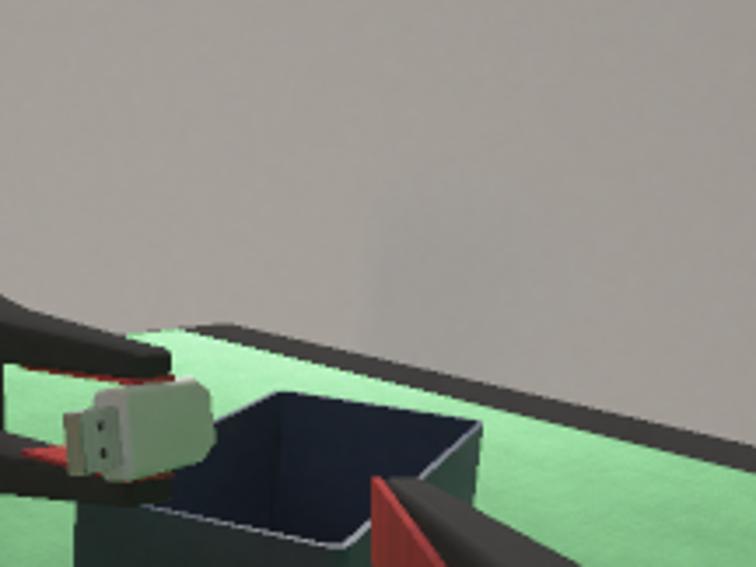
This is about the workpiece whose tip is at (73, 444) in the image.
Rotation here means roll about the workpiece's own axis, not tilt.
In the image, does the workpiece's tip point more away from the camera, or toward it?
Toward

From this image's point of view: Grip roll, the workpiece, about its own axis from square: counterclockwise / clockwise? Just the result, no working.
Counterclockwise

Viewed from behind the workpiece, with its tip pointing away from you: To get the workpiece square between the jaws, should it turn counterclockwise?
Yes

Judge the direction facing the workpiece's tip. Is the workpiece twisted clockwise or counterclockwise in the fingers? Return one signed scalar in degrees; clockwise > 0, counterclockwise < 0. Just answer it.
-7
